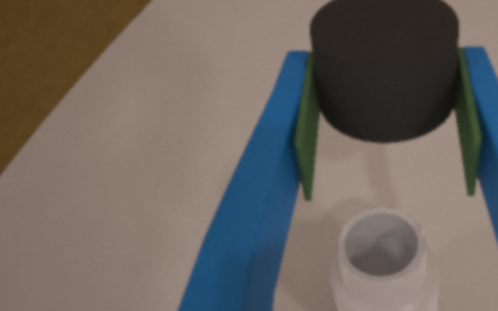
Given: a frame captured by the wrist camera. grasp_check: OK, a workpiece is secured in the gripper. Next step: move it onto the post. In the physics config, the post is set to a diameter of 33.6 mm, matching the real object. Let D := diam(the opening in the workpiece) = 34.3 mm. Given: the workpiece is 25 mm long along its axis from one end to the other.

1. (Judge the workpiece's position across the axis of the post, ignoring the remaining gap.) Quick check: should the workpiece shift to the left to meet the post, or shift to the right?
It should shift to the left.

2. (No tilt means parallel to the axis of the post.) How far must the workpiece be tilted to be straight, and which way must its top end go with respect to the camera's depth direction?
7 degrees, top end toward the camera

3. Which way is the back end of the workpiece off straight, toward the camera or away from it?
Away from the camera, by 7°.

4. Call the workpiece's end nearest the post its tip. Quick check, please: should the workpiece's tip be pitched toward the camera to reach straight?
No

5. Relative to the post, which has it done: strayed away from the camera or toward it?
away
